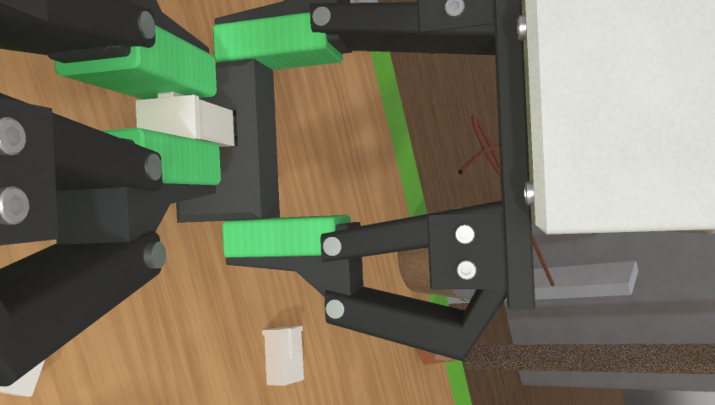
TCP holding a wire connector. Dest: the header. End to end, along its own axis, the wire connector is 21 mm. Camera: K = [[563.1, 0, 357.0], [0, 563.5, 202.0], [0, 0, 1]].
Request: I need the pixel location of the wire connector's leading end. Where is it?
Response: (211, 130)
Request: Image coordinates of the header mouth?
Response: (213, 129)
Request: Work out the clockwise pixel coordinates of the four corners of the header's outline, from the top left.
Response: (190, 113), (236, 109), (237, 146), (191, 149)
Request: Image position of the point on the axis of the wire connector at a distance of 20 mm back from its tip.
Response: (167, 119)
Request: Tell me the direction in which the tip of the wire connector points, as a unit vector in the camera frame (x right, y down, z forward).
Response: [0.21, -0.01, 0.98]
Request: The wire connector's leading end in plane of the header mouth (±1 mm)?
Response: No
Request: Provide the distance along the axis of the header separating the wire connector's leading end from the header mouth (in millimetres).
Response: 5 mm
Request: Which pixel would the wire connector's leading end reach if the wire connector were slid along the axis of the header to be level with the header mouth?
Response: (220, 132)
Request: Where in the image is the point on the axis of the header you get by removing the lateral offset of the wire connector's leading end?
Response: (203, 127)
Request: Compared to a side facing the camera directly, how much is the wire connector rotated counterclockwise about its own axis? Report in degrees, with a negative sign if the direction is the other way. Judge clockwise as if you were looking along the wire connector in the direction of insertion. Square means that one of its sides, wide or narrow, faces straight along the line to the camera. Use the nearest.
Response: 17
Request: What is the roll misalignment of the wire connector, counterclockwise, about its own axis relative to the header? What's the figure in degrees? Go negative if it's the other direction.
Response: 0
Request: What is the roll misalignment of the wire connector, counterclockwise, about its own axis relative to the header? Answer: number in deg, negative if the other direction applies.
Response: 0
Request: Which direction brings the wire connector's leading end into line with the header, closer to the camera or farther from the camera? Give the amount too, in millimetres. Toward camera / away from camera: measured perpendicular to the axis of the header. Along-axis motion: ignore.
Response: Farther, 2 mm
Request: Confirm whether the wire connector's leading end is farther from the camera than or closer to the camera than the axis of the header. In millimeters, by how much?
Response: Closer, 2 mm
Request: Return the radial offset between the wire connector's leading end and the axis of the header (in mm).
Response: 2 mm
